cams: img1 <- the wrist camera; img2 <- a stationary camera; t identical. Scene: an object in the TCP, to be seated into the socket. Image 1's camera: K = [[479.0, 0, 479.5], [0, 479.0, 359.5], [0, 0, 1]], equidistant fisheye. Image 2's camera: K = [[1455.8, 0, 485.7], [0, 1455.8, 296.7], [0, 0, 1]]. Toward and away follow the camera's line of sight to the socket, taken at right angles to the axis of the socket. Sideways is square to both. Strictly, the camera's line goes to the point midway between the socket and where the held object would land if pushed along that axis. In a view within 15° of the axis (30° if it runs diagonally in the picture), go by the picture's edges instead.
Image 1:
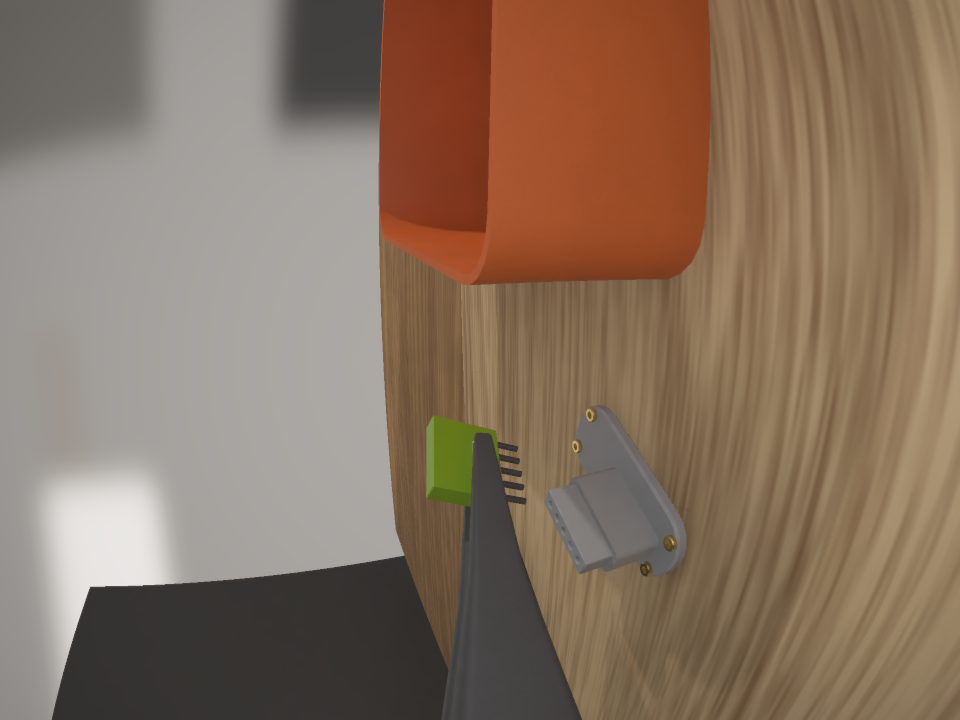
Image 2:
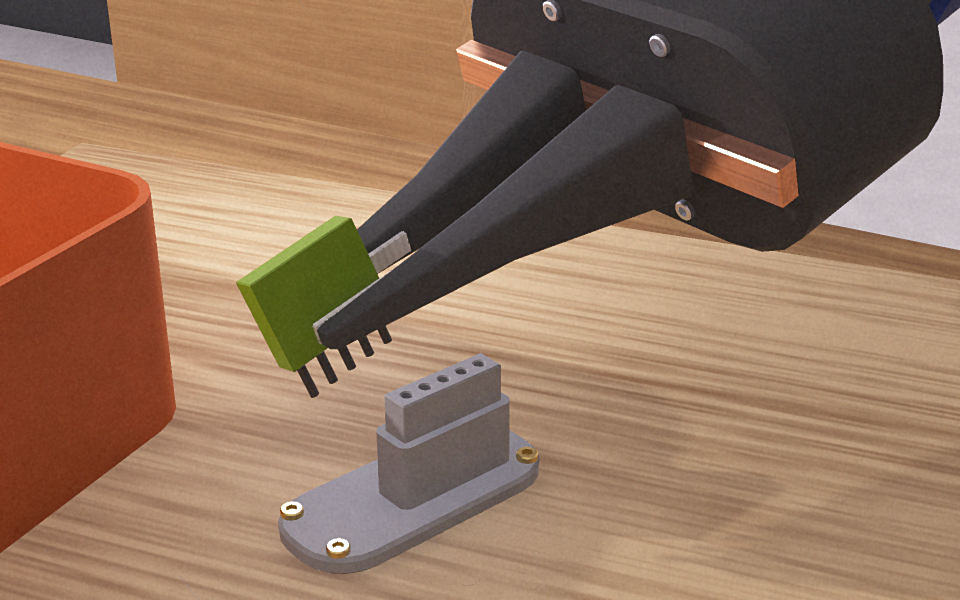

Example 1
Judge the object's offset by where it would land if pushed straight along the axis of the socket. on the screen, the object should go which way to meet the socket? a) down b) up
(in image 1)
a
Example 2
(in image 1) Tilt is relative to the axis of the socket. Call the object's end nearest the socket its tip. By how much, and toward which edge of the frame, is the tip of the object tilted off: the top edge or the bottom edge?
20° toward the bottom edge
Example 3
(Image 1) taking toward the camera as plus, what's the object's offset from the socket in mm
-4 mm
